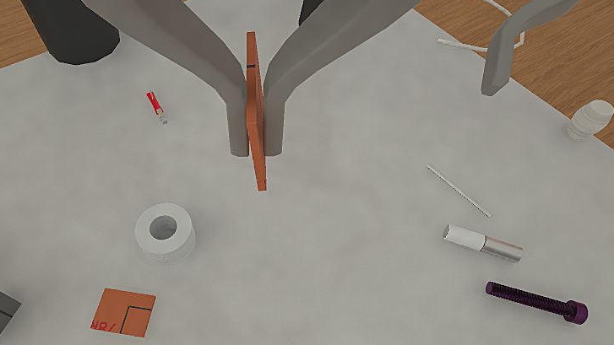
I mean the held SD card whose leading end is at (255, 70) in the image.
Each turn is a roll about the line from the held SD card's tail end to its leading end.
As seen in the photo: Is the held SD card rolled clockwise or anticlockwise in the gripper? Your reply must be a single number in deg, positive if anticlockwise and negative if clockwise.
6
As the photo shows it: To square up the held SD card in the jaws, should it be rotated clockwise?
yes
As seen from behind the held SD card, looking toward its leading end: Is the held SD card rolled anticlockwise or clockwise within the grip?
anticlockwise
